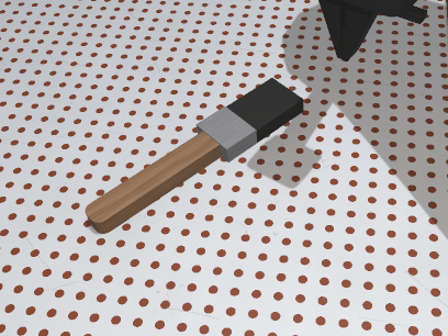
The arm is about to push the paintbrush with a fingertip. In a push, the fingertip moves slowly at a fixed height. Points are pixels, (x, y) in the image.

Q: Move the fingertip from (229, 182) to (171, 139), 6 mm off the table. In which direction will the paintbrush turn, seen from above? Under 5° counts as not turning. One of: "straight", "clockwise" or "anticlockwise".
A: clockwise
